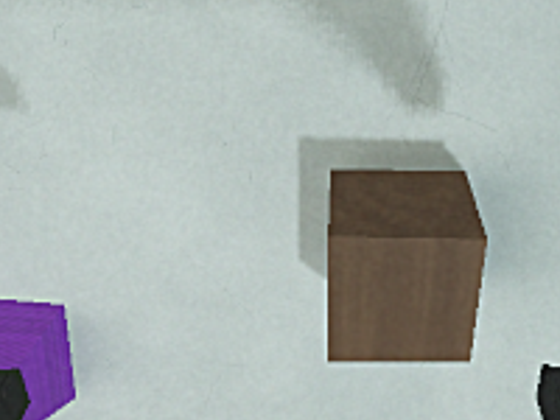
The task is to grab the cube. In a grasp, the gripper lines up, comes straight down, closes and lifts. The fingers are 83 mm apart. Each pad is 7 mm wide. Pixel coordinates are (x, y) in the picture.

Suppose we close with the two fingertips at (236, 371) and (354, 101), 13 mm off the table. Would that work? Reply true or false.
false
